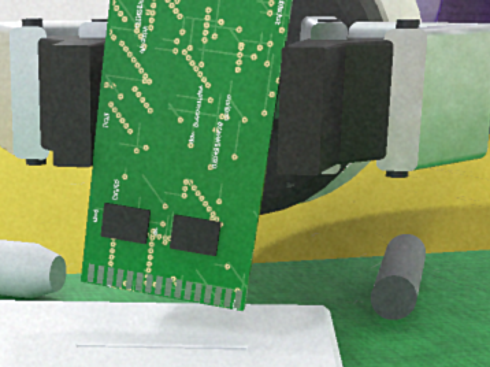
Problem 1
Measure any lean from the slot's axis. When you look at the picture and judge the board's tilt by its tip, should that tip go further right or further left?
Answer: The tip should go further right.
